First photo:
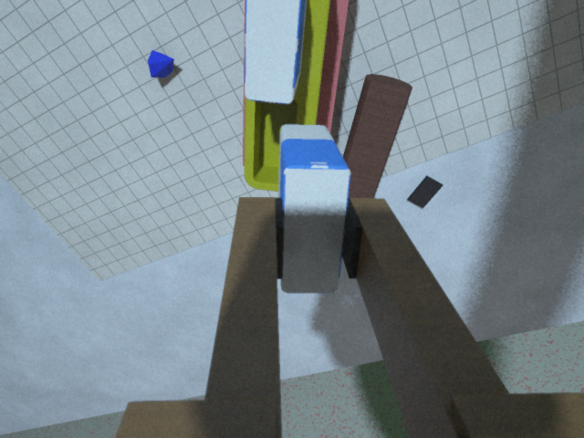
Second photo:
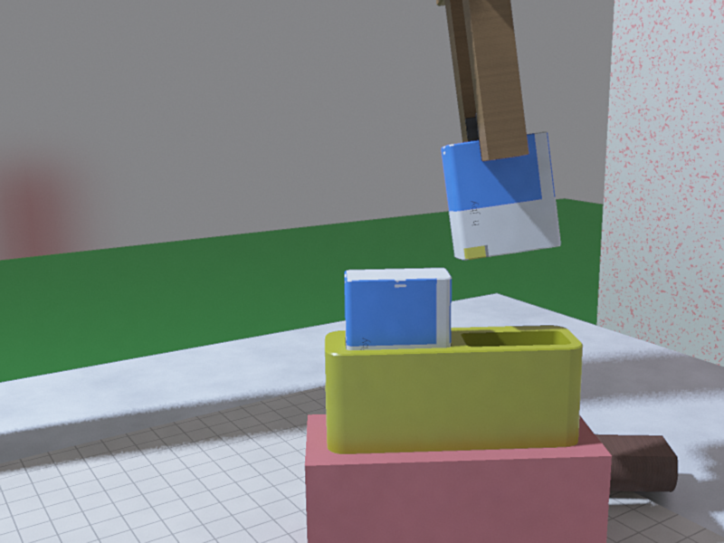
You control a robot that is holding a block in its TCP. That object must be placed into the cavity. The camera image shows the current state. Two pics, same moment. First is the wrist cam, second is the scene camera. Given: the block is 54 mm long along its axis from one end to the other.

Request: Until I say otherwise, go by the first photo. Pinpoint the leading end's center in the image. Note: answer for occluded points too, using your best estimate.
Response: (301, 177)
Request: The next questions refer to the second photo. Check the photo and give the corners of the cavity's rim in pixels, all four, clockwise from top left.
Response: (459, 333), (559, 330), (573, 344), (467, 347)
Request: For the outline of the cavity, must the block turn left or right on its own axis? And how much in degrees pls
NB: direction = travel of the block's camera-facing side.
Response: Left, 3°
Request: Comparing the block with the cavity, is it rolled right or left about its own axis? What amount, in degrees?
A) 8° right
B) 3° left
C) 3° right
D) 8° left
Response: C
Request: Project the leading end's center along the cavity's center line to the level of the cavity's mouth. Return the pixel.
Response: (505, 327)
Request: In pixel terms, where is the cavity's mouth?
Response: (514, 338)
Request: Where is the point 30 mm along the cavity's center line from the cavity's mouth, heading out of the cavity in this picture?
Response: (516, 277)
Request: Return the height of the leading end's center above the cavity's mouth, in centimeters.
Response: 3.8 cm
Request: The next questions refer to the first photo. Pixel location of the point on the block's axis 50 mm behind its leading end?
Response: (312, 229)
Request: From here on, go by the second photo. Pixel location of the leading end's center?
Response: (507, 251)
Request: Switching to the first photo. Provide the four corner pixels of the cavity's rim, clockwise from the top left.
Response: (255, 95), (298, 99), (290, 185), (252, 181)
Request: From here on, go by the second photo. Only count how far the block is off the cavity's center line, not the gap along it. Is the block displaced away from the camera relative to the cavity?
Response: Yes
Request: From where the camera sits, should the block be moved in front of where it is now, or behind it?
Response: in front
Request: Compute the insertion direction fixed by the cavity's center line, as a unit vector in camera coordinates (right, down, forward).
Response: [0.01, 0.97, 0.22]
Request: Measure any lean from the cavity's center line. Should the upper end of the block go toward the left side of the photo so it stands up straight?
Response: No
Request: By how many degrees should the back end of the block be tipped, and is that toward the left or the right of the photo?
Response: 8°, toward the right.
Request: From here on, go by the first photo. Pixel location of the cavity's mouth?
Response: (274, 143)
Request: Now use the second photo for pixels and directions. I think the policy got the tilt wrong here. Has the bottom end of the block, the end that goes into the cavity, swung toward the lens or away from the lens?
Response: toward
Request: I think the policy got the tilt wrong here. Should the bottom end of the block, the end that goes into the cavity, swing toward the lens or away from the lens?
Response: away
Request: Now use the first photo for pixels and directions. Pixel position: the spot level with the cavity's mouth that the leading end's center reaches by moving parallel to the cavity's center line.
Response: (306, 145)
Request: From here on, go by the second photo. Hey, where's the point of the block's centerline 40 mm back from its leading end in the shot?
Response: (497, 169)
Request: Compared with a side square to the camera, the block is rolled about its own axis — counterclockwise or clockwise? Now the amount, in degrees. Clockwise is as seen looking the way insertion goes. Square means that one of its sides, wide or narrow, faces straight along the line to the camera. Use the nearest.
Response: Counterclockwise, 14°
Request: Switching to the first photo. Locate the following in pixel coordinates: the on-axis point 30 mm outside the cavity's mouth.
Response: (266, 167)
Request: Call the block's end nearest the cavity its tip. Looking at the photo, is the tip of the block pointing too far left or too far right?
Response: It's pointing too far left.
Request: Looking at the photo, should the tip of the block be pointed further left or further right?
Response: It should be pointed further right.
